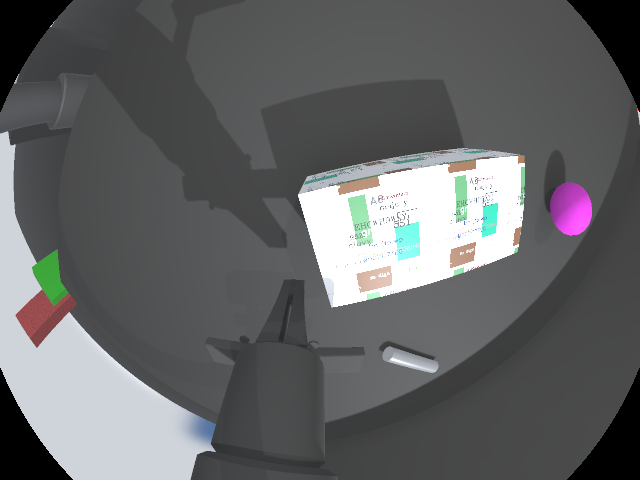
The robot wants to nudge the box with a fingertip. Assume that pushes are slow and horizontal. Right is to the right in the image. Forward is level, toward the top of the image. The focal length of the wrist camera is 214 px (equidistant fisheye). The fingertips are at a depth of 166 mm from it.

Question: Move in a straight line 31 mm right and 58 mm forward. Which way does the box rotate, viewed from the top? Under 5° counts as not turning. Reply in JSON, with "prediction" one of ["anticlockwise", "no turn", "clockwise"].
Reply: {"prediction": "clockwise"}

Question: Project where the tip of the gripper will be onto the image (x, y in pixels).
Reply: [336, 215]

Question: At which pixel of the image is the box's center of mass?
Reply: [418, 210]
